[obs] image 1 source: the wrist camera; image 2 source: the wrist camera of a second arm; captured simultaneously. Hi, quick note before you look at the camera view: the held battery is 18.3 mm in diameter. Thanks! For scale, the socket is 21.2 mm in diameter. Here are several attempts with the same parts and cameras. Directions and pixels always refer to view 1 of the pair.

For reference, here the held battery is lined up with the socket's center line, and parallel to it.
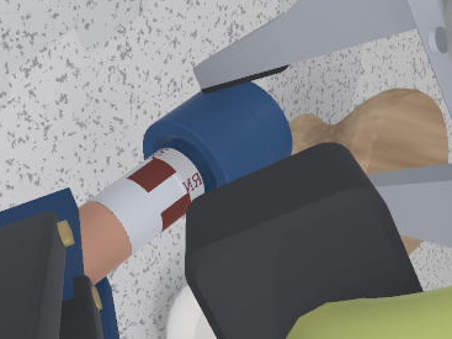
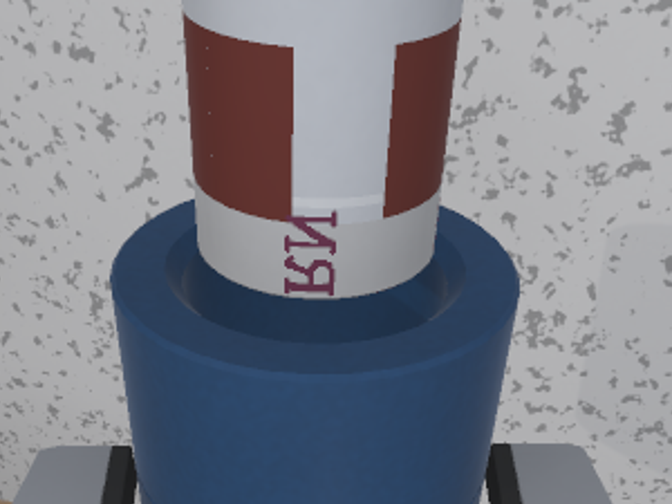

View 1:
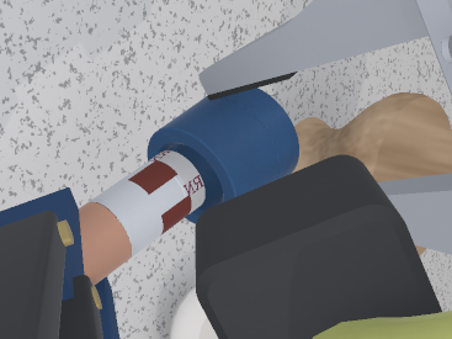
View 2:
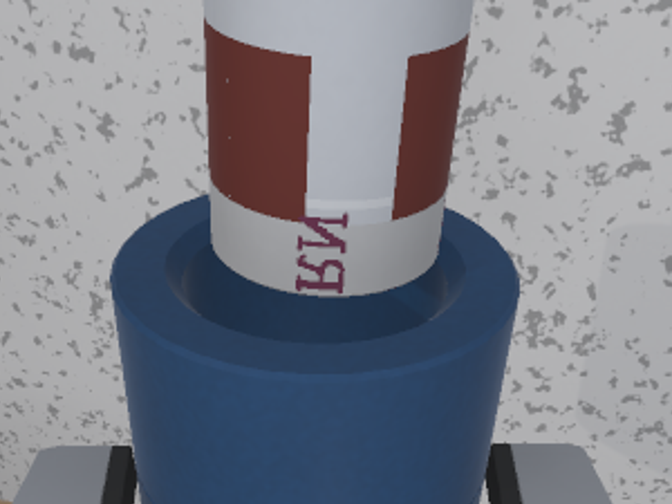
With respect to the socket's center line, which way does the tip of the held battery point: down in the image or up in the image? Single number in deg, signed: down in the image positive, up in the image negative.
1

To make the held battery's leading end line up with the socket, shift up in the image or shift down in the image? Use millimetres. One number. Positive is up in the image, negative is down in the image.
-1.7

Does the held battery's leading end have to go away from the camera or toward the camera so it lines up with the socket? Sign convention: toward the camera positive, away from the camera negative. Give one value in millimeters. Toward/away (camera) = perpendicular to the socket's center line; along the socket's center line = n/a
2.4

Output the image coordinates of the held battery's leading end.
(180, 178)

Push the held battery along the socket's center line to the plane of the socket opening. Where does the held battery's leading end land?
(181, 178)

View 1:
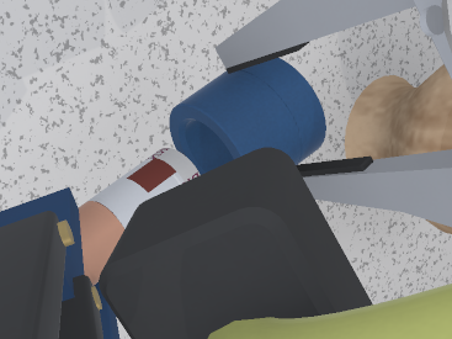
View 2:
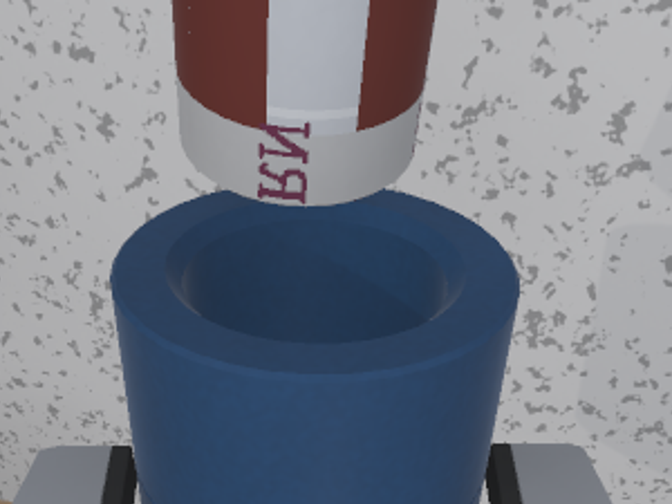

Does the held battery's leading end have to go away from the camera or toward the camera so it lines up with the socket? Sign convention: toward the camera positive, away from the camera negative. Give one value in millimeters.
6.1

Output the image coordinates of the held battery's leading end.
(179, 176)

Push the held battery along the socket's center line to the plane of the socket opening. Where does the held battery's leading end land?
(199, 161)

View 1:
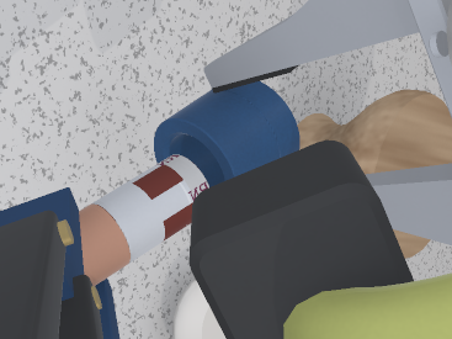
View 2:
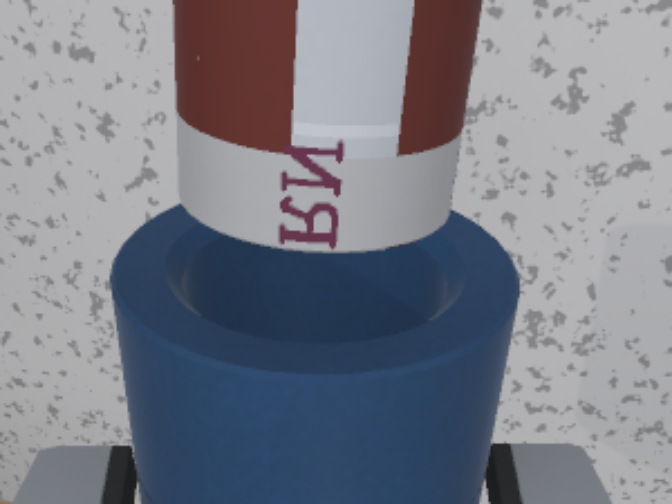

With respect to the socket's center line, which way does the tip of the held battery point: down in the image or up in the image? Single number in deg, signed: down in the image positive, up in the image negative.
3

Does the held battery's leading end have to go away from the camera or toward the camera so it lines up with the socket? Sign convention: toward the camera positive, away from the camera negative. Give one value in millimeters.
-6.4

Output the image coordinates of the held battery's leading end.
(189, 183)

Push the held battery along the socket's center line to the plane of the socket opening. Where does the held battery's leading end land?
(209, 169)

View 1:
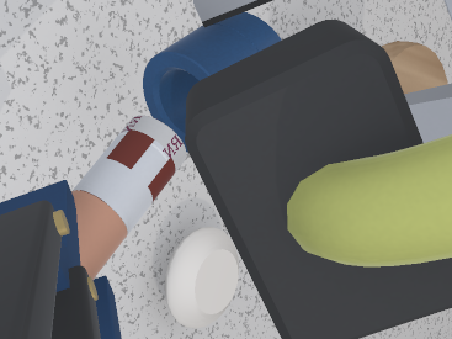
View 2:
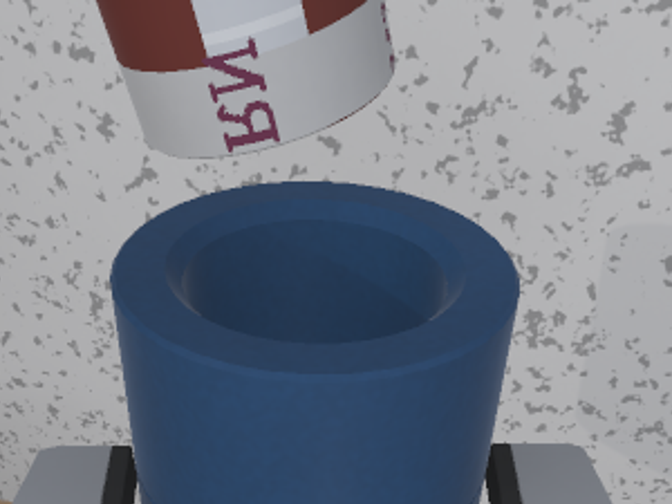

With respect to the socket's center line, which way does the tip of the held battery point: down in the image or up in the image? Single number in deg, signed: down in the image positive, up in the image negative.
-14

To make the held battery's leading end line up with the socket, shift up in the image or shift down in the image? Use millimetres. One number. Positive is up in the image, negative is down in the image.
3.3

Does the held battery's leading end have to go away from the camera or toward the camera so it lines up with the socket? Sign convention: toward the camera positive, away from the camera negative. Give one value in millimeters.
1.7

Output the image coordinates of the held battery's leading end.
(158, 139)

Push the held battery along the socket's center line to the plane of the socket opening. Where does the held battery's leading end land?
(187, 118)

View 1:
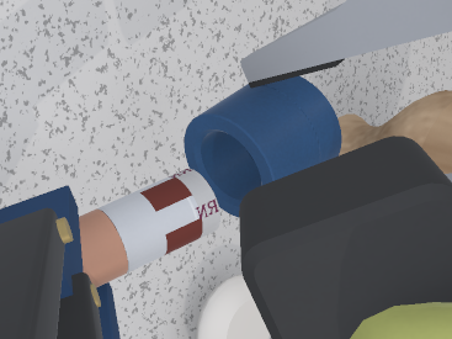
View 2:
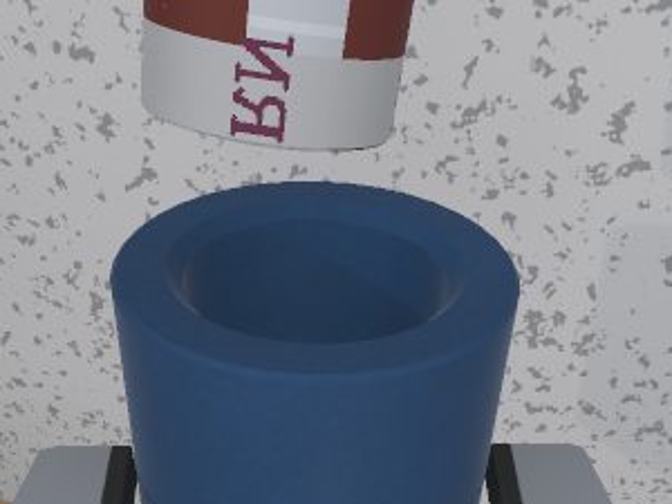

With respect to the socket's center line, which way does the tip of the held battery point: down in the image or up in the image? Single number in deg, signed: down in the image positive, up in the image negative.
9

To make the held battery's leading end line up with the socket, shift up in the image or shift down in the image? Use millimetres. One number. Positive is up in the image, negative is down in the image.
2.8

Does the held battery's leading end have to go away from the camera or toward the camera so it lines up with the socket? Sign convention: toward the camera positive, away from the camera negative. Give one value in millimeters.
3.3

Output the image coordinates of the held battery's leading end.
(200, 199)

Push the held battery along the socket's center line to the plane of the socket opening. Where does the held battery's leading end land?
(226, 181)
